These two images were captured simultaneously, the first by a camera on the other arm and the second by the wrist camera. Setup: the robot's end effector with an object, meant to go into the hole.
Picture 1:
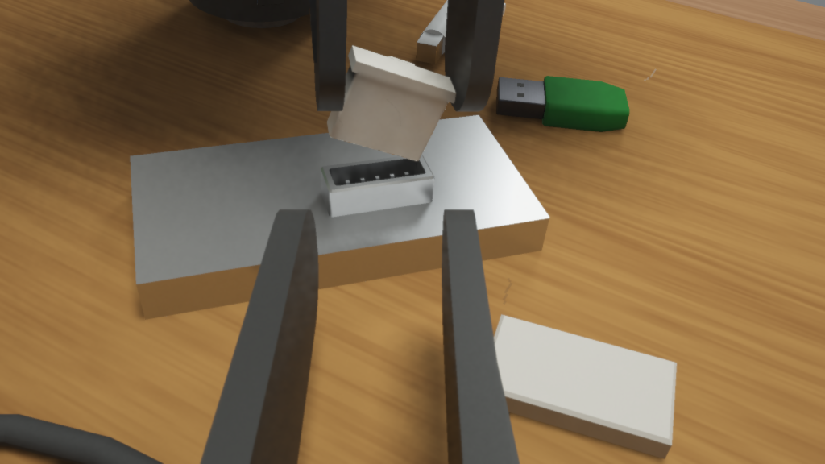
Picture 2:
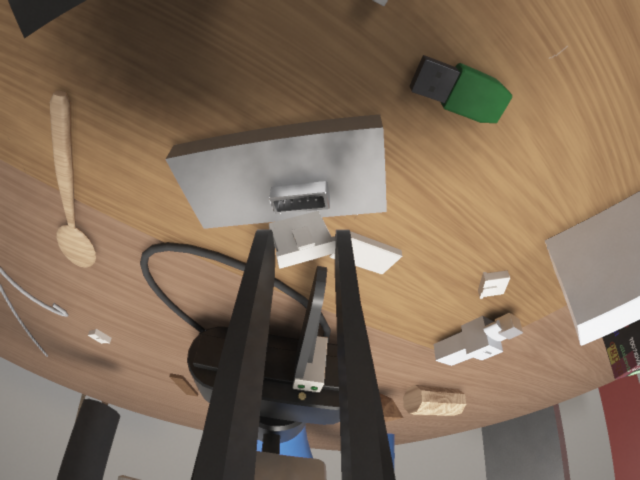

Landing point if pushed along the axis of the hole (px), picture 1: [371, 175]
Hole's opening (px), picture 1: [377, 171]
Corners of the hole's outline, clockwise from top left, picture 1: [328, 168], [417, 156], [426, 173], [335, 186]
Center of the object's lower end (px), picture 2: [294, 221]
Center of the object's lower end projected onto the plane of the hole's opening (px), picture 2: [296, 206]
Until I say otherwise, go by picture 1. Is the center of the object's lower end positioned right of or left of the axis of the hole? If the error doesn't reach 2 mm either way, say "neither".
neither
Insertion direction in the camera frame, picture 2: [0.03, -0.76, 0.64]
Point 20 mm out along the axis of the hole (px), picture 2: [295, 247]
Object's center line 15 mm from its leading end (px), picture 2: [307, 253]
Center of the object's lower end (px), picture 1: [372, 142]
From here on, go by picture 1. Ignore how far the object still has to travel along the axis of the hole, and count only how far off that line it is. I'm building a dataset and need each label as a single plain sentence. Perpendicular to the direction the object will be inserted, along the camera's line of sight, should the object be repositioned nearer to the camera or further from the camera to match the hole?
It should be repositioned further from the camera.
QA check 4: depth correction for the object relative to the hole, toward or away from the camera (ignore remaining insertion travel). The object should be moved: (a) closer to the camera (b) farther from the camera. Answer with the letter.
b
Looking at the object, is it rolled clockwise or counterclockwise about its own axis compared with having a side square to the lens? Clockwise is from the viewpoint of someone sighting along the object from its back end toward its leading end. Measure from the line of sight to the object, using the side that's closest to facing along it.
Counterclockwise
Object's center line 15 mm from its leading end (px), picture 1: [404, 72]
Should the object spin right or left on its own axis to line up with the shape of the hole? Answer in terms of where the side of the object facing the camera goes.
Right
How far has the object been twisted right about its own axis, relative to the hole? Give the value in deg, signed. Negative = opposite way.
-8
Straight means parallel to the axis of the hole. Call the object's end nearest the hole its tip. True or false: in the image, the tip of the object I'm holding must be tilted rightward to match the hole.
True
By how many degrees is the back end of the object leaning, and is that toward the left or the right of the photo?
20°, toward the right.
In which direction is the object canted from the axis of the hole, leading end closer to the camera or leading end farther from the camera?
Closer
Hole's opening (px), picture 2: [299, 204]
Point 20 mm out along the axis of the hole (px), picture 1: [381, 79]
